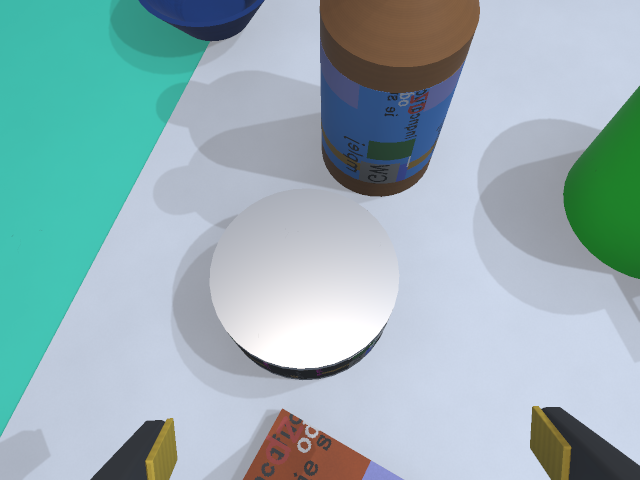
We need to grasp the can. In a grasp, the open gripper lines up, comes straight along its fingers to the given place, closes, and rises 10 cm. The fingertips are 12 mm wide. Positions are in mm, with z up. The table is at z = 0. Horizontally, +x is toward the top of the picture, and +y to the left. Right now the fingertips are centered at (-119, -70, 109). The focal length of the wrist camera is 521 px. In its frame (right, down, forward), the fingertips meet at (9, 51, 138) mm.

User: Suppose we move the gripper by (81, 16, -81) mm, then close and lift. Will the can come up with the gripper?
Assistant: Yes.
